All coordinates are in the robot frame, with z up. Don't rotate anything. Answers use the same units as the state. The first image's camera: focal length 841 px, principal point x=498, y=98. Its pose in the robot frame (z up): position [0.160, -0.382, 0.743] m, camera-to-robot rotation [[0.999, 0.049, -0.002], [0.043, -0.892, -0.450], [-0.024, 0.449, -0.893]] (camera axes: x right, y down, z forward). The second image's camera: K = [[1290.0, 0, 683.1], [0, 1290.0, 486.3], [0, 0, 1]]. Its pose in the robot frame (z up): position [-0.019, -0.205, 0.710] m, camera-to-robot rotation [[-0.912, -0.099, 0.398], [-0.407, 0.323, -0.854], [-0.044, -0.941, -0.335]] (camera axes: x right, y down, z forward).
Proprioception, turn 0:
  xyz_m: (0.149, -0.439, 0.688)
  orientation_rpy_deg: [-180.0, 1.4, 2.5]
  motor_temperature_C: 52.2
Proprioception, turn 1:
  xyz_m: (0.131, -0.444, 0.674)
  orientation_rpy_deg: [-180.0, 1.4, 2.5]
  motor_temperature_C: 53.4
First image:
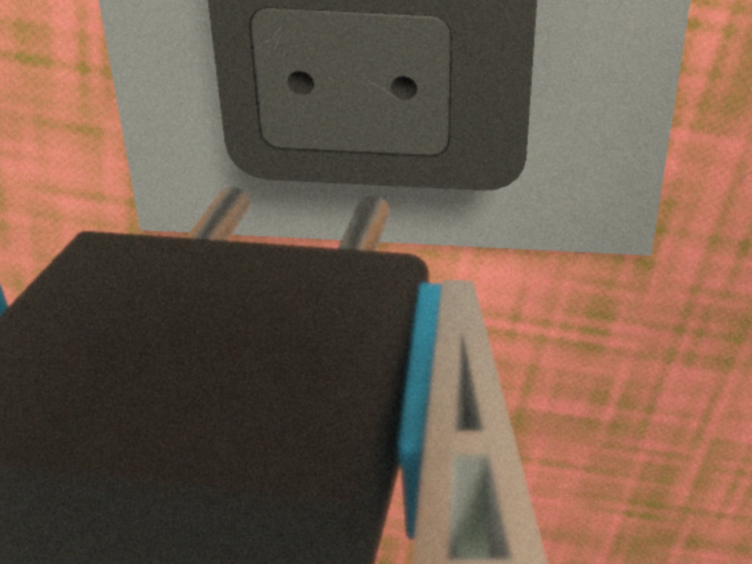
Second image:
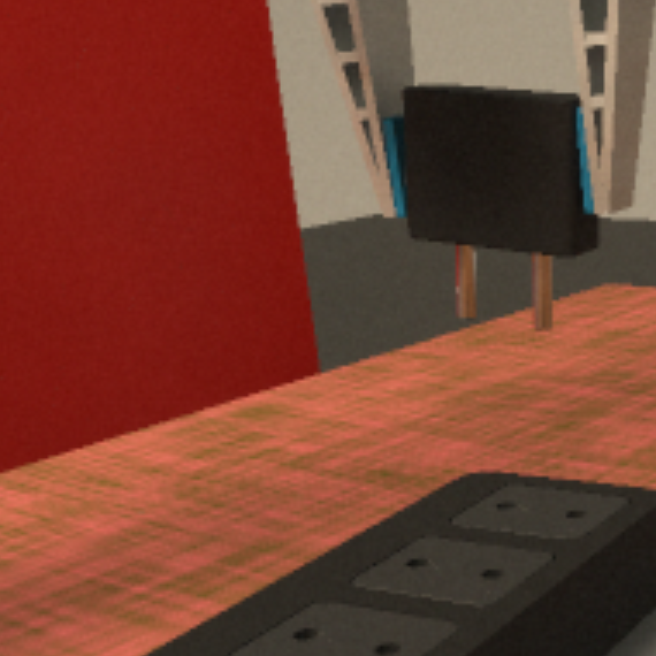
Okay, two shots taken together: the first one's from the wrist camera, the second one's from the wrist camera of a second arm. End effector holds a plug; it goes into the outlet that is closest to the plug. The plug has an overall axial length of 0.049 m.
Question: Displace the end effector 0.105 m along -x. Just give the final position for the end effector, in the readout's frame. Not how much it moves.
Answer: (0.026, -0.444, 0.674)
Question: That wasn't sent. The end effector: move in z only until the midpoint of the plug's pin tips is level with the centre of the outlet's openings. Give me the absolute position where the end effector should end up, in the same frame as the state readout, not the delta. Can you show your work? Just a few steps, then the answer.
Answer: Now at (0.131, -0.444, 0.674)
Move by (0.000, 0.000, -0.046)
x: 0.131 + 0.000 = 0.131
y: -0.444 + 0.000 = -0.444
z: 0.674 - 0.046 = 0.628
Answer: (0.131, -0.444, 0.628)
